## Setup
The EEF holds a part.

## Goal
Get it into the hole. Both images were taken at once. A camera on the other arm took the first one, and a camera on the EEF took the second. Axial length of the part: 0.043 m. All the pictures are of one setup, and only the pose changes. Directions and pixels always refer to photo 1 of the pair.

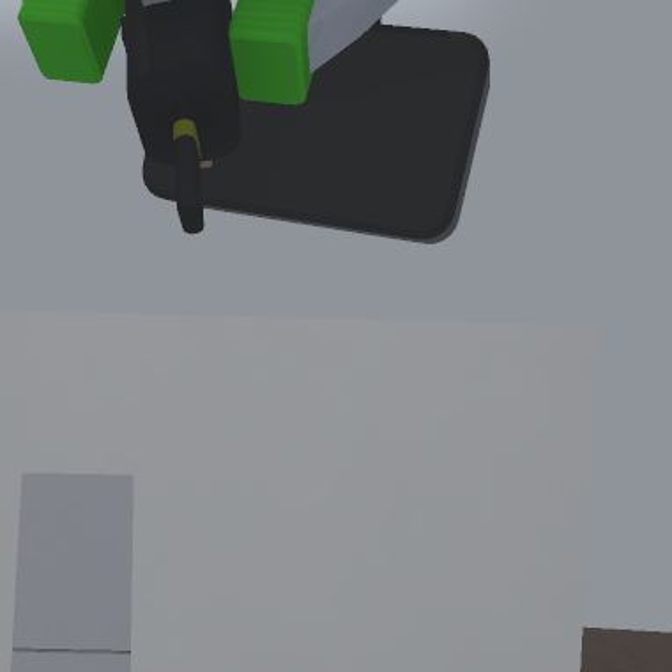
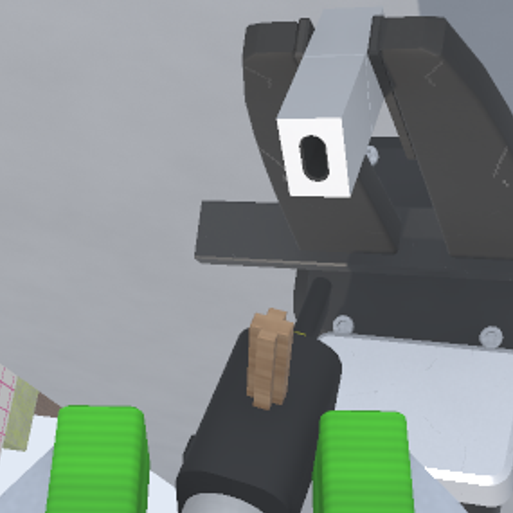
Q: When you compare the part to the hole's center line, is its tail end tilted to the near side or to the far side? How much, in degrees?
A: 0°
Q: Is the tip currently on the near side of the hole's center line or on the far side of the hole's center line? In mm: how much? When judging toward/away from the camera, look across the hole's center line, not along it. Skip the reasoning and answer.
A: Far side, 7 mm
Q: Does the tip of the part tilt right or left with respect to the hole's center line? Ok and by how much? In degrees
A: Right, 2°
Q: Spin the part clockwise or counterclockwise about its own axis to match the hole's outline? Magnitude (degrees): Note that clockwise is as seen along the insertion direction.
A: Counterclockwise, 13°
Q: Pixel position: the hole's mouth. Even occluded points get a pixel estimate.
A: (80, 497)
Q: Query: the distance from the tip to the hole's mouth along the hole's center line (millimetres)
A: 30 mm

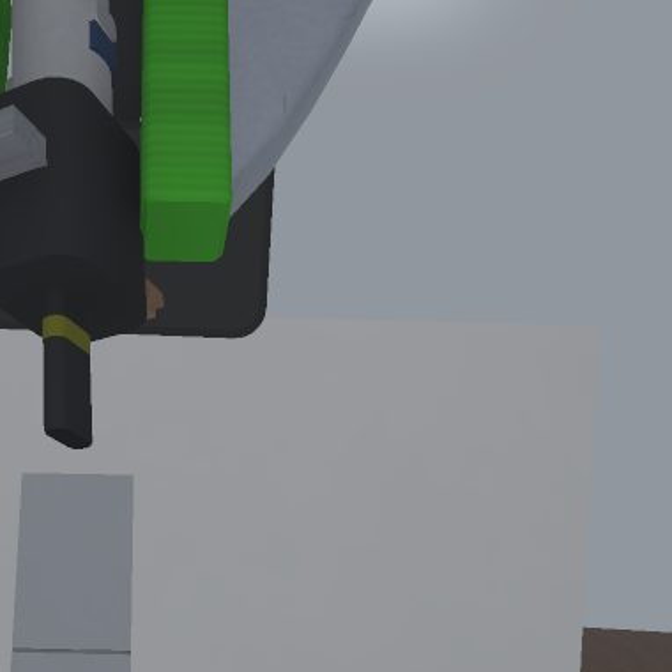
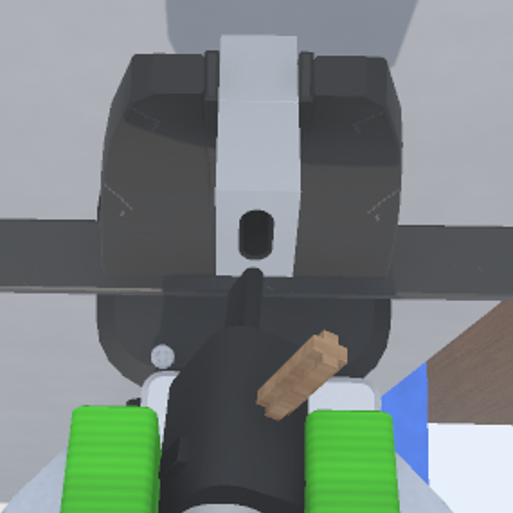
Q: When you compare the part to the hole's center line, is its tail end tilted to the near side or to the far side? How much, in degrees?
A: Near side, 1°
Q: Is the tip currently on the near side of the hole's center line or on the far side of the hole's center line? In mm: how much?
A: Near side, 3 mm
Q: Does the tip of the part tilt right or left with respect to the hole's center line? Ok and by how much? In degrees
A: Right, 3°
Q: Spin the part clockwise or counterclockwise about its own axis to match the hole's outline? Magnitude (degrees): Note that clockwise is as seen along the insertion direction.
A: Counterclockwise, 27°
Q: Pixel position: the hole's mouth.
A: (80, 497)
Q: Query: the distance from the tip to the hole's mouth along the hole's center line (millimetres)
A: 4 mm

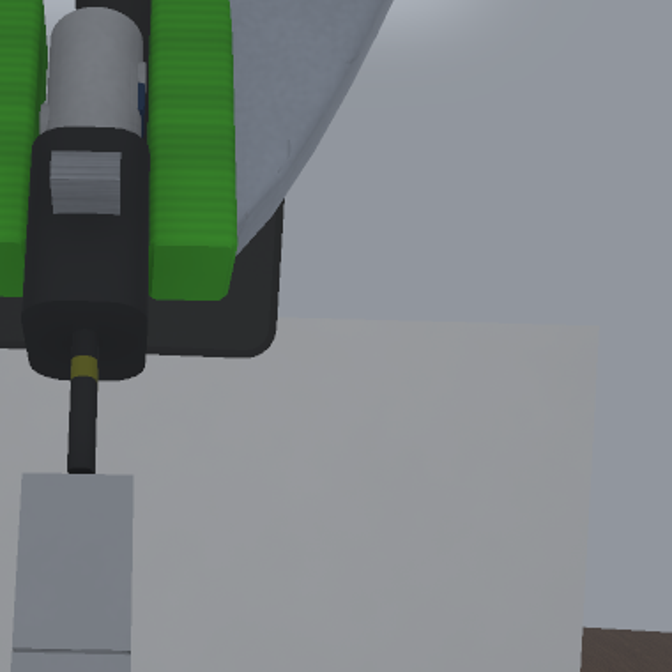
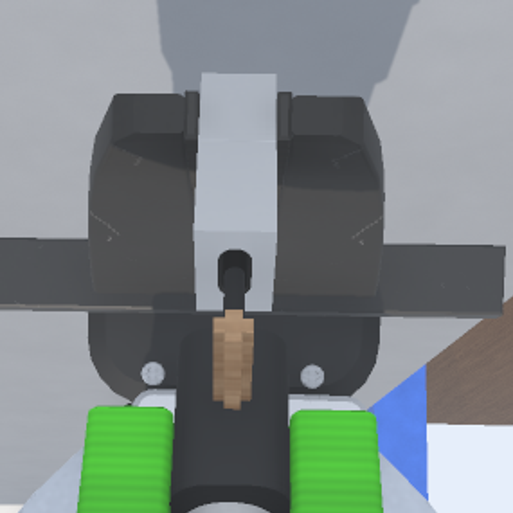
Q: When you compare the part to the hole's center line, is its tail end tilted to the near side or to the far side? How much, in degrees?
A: 0°
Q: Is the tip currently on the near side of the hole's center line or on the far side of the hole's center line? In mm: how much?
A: 0 mm
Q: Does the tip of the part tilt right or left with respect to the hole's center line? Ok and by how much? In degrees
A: 0°
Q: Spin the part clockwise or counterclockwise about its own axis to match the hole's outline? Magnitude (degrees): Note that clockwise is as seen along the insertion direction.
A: 0°
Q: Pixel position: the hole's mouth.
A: (80, 497)
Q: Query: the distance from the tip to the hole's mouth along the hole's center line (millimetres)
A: 2 mm
